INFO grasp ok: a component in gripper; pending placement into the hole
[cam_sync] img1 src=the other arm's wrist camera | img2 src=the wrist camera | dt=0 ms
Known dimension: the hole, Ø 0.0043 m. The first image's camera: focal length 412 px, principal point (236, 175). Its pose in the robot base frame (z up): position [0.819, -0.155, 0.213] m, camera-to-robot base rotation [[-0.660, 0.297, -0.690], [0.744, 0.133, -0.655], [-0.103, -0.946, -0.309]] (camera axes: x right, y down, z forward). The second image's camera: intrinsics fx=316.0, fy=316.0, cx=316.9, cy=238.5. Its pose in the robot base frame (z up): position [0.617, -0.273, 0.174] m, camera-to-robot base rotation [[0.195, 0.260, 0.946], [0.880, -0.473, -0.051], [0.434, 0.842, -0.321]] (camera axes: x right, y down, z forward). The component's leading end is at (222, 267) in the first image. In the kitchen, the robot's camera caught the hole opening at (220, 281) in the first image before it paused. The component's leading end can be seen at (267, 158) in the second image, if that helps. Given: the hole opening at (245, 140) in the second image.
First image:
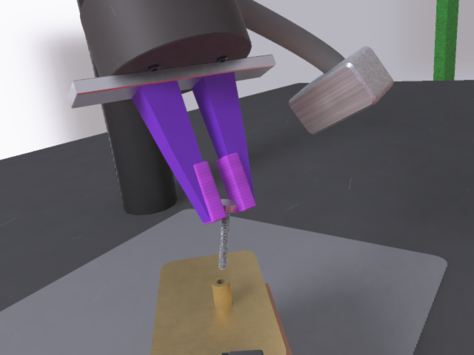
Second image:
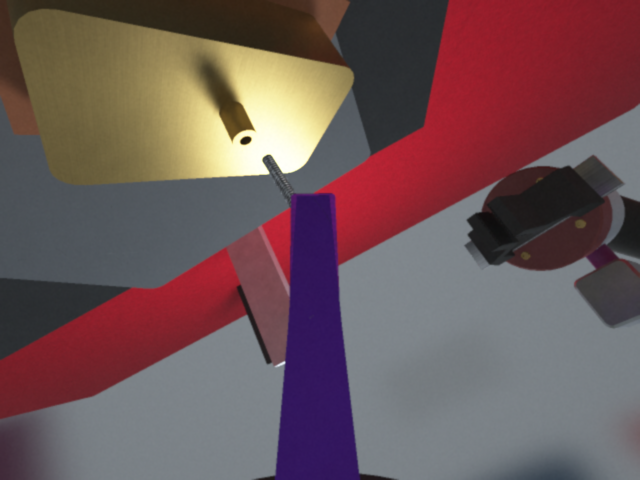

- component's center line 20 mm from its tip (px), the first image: (224, 228)
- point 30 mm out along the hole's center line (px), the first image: (213, 225)
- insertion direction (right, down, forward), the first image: [0.10, 0.95, 0.31]
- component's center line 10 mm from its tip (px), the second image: (279, 179)
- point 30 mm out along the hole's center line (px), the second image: (282, 215)
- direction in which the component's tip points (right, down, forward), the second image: [-0.47, -0.75, 0.47]
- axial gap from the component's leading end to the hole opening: 9.3 mm
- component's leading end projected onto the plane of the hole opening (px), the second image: (256, 137)
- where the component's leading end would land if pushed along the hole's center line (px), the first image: (224, 284)
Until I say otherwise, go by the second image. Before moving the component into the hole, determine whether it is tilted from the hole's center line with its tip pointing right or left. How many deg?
4° left
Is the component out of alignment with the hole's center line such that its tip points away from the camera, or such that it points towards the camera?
away
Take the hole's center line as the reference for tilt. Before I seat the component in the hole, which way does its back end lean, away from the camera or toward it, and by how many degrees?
Toward the camera, by 10 degrees.
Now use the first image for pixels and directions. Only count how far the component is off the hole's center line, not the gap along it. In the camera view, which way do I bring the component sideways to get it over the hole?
To the left
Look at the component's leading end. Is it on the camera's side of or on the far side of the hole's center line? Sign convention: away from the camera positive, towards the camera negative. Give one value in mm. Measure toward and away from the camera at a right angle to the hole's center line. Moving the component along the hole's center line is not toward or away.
-3.2
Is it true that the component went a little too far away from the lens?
No
